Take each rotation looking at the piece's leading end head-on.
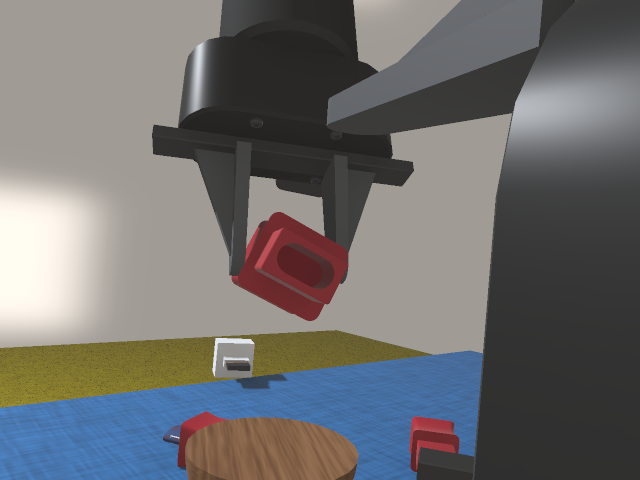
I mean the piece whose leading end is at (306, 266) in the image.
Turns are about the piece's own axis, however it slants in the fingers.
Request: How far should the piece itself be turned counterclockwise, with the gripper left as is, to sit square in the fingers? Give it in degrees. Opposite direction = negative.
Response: +24
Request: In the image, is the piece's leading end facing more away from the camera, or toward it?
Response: Toward
